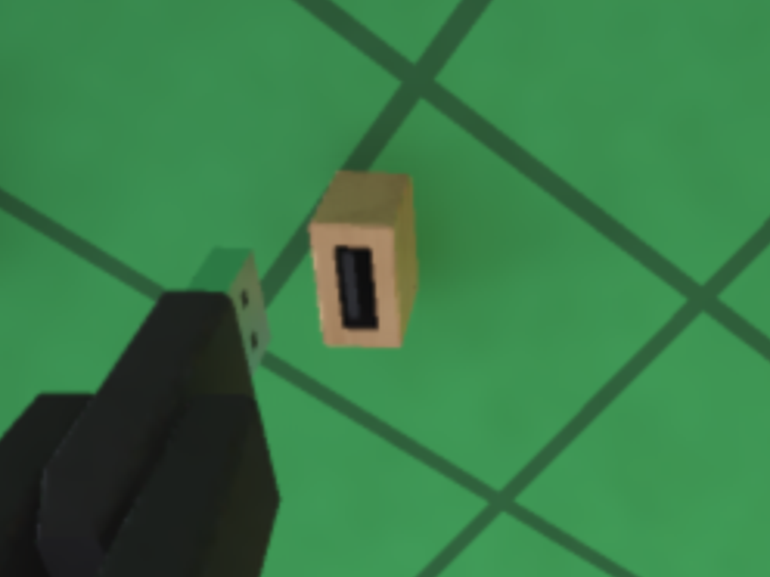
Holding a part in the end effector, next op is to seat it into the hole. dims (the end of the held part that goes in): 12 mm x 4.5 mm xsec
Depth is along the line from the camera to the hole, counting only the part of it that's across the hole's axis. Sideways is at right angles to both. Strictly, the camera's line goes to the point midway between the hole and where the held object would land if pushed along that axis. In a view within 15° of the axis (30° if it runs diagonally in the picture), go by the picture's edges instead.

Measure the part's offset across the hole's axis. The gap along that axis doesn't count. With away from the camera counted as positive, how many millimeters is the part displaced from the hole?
-3.4 mm
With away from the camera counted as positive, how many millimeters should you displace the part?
3.4 mm
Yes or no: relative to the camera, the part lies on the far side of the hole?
No
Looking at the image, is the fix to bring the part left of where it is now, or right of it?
The fix is to bring it right.
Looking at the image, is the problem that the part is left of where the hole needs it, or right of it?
It's left of it.
